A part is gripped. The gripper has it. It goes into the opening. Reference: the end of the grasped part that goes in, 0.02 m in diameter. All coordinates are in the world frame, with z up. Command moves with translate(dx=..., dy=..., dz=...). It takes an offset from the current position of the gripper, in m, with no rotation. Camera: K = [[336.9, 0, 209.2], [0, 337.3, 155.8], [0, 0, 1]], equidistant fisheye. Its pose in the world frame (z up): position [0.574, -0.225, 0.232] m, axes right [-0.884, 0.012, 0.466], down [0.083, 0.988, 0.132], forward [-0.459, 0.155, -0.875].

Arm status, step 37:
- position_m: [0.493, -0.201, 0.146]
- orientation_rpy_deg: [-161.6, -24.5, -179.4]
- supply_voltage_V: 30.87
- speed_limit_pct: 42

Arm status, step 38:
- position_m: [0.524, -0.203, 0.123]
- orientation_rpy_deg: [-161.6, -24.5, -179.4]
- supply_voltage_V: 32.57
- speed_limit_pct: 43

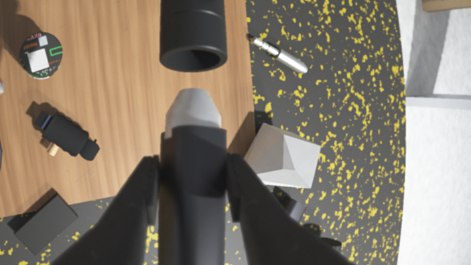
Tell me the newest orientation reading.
[-161.6, -24.5, -179.4]
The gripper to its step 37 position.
translate(dx=-0.031, dy=0.002, dz=0.023)
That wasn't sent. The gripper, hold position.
translate(dx=0.000, dy=0.000, dz=0.000)
